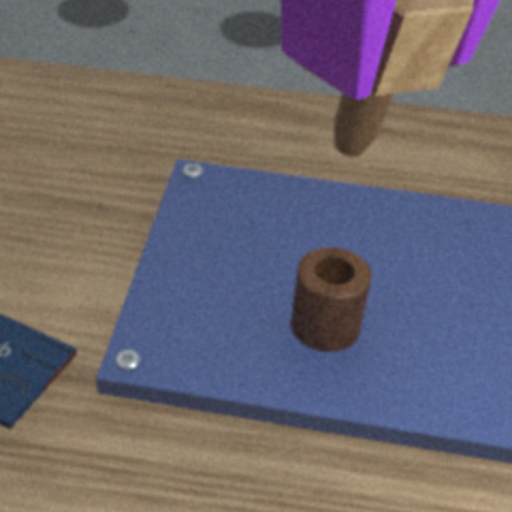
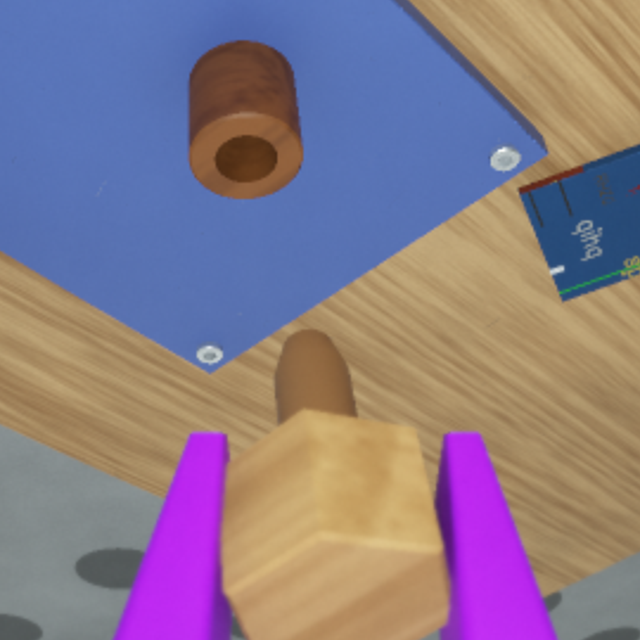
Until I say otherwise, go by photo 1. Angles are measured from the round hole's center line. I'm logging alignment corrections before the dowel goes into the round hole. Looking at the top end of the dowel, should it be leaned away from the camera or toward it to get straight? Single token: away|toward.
away
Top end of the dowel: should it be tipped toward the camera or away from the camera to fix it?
away
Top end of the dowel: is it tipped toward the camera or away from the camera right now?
toward
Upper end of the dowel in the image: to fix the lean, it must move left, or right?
left
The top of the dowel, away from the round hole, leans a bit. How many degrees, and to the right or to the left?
8° to the right
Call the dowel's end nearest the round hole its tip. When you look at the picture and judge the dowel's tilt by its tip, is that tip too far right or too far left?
The tip is too far left.
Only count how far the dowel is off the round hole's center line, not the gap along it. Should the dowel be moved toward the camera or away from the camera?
away from the camera
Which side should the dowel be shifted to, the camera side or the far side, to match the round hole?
The far side, 6.1 mm.
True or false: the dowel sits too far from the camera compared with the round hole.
False
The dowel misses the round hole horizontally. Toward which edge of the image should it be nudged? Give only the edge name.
right
